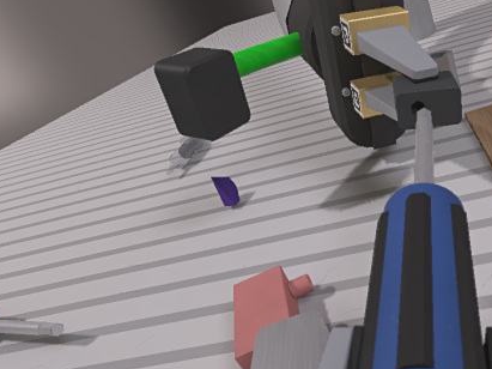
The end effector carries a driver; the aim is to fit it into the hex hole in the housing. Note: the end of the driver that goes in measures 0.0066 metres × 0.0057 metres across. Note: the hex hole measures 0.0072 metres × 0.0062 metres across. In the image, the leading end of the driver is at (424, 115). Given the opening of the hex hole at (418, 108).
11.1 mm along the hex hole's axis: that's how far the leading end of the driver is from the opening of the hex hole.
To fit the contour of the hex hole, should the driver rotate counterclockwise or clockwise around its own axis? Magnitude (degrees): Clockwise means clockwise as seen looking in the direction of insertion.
3.5 degrees counterclockwise
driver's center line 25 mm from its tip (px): (424, 141)
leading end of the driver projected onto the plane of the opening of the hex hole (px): (421, 105)
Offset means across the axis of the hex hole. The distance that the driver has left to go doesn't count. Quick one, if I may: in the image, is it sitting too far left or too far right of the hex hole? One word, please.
right
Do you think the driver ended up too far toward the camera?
Yes
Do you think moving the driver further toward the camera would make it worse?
Yes
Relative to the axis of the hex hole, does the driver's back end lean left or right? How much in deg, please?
6.7 degrees left
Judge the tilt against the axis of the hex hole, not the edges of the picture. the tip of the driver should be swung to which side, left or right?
left
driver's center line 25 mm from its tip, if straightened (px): (432, 141)
